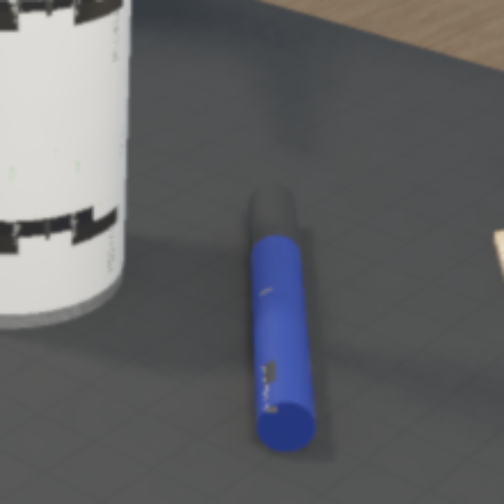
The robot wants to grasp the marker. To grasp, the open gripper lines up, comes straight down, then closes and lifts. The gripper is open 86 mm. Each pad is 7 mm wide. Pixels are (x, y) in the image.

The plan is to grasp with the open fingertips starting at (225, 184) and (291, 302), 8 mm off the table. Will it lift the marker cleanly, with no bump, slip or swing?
No.
